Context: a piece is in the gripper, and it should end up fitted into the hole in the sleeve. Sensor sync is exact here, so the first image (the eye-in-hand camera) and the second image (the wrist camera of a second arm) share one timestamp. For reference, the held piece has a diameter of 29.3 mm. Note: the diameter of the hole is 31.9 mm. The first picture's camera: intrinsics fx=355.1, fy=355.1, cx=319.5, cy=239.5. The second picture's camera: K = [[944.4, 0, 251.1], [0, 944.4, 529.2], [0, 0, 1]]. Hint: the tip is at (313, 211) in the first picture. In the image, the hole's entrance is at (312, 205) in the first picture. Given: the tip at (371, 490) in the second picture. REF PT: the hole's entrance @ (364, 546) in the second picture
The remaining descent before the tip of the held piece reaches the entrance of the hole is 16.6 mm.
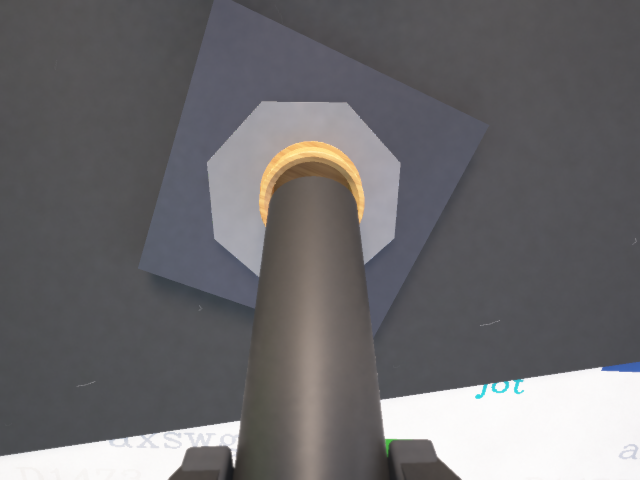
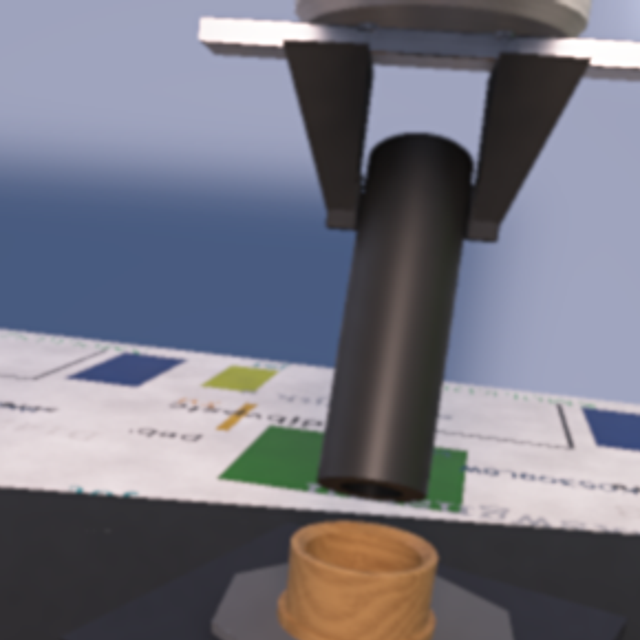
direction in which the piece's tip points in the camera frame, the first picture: [-0.01, -0.74, 0.67]
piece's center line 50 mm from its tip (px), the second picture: (398, 310)
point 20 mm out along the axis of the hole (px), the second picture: (373, 476)
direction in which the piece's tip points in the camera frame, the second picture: [-0.16, 0.98, -0.13]
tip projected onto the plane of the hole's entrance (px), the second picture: (363, 548)
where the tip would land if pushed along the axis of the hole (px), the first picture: (312, 200)

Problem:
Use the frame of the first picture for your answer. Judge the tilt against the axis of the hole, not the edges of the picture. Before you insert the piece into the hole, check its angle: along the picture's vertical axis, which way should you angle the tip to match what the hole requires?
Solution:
Down

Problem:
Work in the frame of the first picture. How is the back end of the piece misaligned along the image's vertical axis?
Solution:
Tilted down

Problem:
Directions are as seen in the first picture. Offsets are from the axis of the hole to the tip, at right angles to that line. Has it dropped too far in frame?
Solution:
No

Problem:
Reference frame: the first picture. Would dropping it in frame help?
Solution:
Yes

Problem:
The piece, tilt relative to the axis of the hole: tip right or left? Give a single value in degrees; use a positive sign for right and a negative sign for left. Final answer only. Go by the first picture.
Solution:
+1
